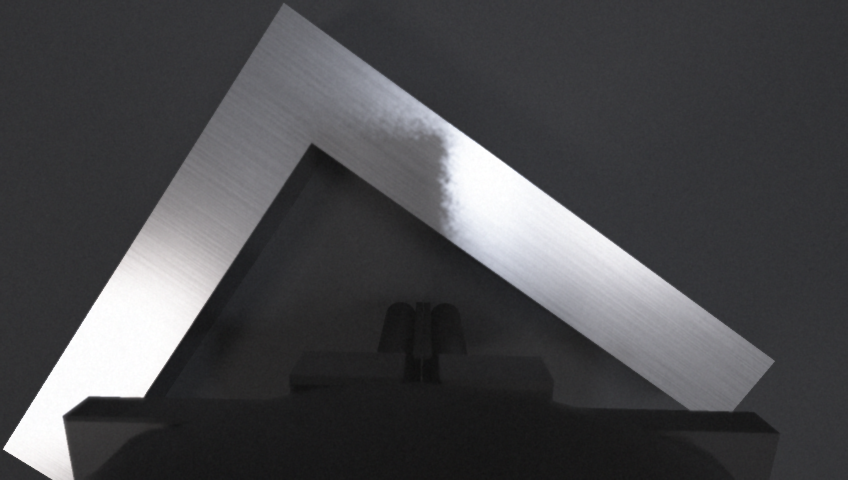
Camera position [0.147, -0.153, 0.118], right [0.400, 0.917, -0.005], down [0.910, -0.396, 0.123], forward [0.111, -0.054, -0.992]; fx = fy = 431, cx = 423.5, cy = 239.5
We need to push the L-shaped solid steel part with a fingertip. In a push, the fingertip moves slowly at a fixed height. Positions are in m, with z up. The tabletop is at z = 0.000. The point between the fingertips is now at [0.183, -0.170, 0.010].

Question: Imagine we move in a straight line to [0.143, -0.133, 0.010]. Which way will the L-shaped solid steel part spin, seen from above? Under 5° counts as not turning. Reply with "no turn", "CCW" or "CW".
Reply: CCW
